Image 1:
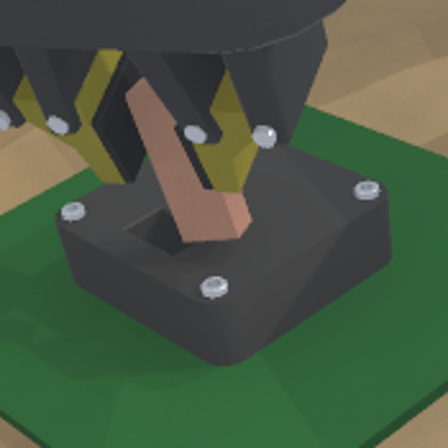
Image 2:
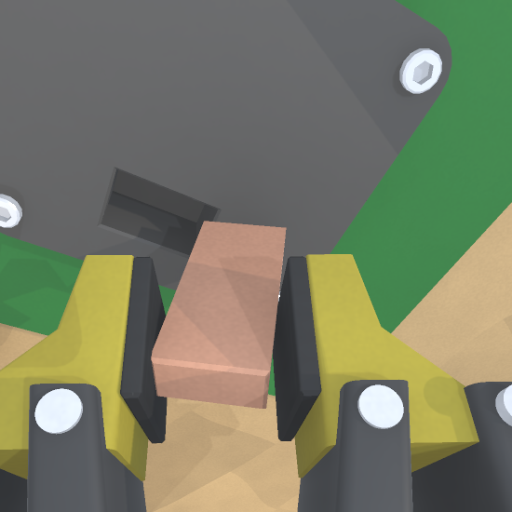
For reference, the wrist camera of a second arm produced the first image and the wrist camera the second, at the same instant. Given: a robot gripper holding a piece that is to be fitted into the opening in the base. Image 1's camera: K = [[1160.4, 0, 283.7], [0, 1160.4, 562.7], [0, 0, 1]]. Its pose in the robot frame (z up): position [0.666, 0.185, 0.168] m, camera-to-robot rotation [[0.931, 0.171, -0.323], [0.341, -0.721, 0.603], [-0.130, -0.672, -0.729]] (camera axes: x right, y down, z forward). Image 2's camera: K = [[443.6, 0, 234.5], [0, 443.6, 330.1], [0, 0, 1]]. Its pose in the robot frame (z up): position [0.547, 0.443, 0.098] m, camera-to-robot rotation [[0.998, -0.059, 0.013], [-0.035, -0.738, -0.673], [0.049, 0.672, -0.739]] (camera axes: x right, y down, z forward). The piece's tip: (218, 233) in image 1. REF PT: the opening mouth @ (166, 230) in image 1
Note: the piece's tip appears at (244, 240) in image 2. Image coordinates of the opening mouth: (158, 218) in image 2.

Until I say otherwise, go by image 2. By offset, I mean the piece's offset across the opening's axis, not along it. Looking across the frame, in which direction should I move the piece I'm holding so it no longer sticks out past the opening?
To the left.

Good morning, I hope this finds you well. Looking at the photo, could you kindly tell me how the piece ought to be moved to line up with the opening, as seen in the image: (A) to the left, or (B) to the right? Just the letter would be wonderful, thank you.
A

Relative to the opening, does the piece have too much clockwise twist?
No.

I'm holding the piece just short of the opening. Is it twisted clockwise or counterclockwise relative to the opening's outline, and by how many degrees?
Counterclockwise, 23.9 degrees.

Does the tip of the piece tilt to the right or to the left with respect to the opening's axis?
right

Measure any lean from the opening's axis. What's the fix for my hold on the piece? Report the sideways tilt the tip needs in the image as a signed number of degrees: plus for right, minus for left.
-10.8°

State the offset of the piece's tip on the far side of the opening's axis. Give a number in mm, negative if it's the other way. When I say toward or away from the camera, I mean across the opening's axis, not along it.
+2
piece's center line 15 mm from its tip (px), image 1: (195, 174)
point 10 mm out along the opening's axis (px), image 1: (158, 193)
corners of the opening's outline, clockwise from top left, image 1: (124, 228), (160, 207), (210, 232), (173, 254)
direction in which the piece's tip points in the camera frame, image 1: [0.30, 0.70, 0.65]
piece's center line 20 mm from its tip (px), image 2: (228, 306)
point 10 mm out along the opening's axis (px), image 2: (154, 246)
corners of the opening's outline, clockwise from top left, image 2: (116, 170), (218, 210), (195, 259), (100, 225)
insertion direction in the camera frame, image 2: [-0.05, -0.67, 0.74]
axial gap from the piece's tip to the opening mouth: 3 mm
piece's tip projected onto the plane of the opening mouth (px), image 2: (243, 232)
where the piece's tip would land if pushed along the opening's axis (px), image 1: (220, 245)
